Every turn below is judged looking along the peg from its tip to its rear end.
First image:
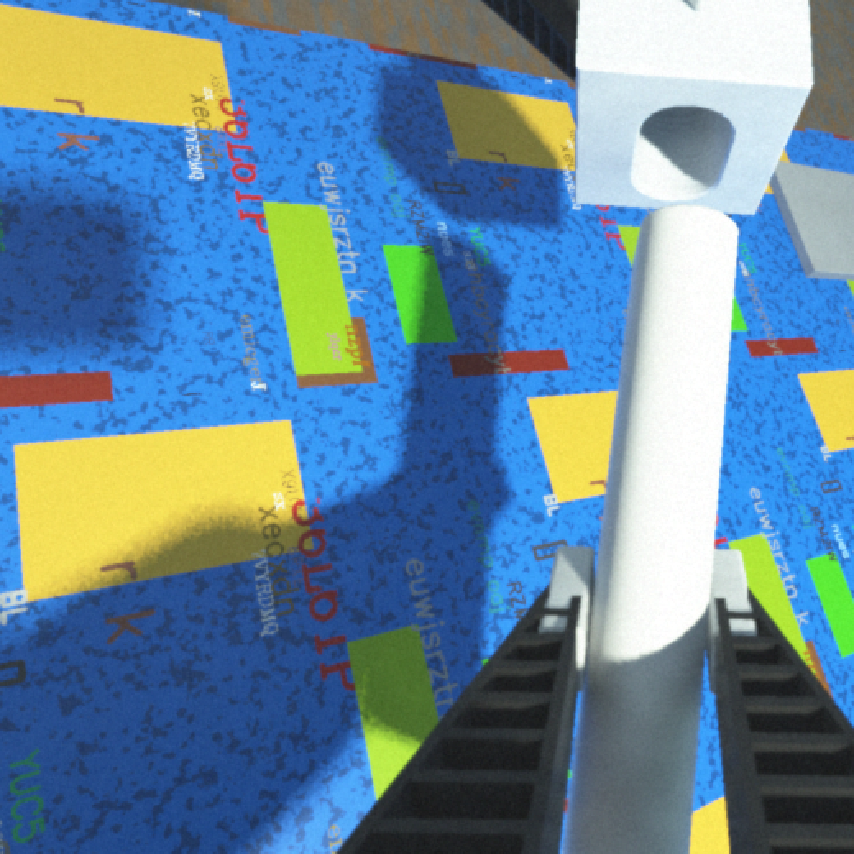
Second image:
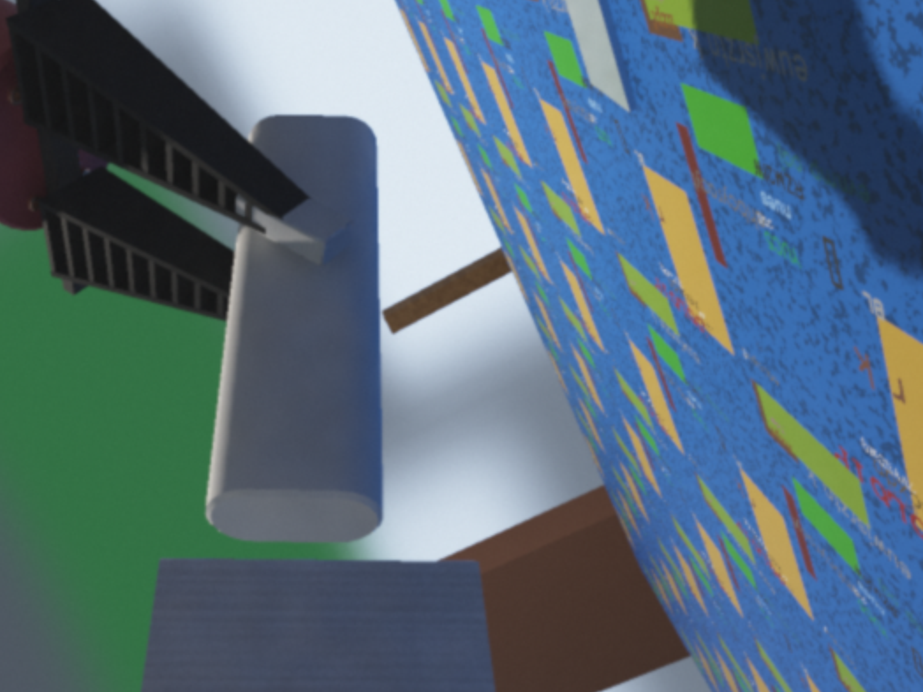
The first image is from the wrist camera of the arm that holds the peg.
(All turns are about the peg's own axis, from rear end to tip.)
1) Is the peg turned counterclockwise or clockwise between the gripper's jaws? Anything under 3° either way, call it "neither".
Counterclockwise
